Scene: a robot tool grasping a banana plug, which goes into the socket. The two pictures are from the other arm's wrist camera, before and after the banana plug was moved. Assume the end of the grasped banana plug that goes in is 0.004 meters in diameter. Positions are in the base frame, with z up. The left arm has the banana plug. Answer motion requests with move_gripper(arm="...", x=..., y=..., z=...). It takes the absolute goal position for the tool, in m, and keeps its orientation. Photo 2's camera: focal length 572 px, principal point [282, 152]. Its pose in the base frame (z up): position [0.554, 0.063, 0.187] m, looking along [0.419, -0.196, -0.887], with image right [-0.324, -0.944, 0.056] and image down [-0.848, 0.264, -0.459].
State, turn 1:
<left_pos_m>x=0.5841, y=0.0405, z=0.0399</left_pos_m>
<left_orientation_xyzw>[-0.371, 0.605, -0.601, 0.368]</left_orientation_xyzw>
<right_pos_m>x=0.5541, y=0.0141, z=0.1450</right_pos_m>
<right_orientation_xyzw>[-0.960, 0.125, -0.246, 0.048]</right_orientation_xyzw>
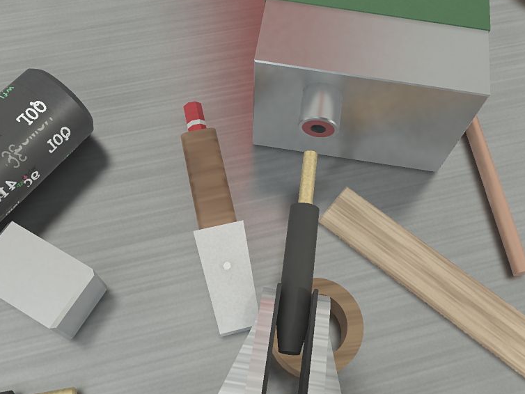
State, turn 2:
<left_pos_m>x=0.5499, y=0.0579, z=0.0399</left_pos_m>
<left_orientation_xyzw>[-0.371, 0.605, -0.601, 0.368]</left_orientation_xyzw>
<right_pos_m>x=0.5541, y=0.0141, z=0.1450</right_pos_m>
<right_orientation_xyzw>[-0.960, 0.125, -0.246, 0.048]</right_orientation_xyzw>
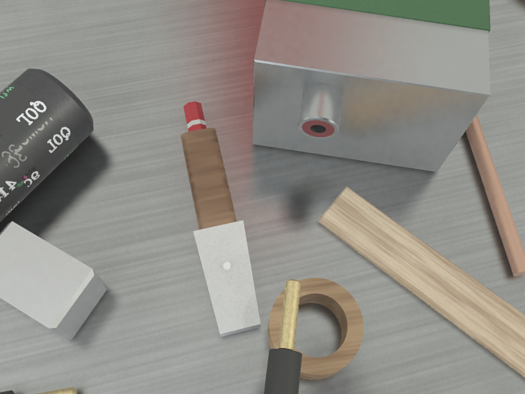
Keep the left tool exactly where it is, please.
move_gripper(arm="left", x=0.5499, y=0.0579, z=0.0399)
